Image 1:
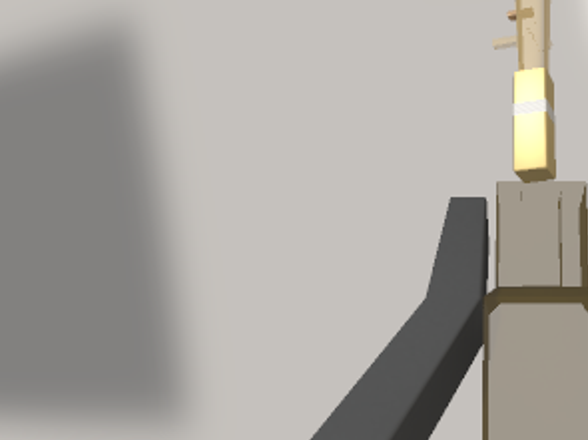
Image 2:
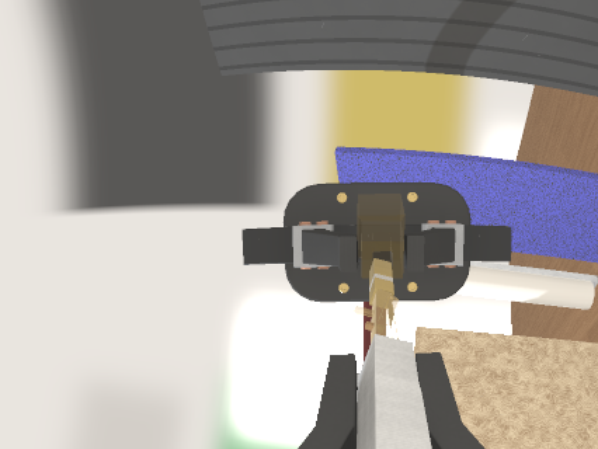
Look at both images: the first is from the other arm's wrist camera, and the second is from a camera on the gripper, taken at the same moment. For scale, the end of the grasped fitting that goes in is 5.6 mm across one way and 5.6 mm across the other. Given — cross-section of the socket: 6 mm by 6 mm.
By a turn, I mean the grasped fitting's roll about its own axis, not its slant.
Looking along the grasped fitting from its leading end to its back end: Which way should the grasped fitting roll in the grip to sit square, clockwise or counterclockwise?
Clockwise
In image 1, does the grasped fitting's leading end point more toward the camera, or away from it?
Toward
